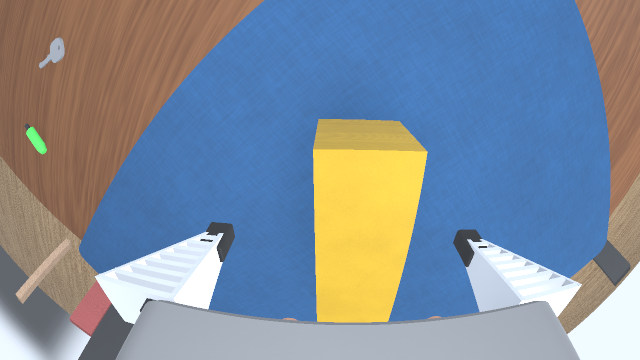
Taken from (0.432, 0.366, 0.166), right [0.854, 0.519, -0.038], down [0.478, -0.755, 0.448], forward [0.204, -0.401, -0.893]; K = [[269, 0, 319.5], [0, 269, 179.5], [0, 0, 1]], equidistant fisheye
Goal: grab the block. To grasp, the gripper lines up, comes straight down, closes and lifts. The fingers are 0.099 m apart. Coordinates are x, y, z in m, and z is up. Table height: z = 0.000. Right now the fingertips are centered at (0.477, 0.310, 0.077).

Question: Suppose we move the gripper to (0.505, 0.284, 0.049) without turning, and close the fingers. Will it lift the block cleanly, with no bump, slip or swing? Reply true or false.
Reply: true

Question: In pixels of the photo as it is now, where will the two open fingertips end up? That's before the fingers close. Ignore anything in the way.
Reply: (276, 252) and (438, 254)

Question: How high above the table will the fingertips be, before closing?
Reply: 0.049 m

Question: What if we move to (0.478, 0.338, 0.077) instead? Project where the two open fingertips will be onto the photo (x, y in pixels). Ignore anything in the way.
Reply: (263, 183) and (498, 191)

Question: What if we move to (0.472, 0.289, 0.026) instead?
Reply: (239, 200) and (397, 206)

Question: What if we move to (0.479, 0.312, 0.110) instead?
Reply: (215, 285) and (490, 286)

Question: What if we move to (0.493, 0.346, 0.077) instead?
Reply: (308, 186) and (525, 192)

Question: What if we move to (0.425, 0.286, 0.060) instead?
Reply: (149, 194) and (332, 204)

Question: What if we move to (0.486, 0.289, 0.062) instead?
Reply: (246, 247) and (430, 252)

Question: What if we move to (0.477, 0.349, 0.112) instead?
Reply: (245, 215) and (562, 217)
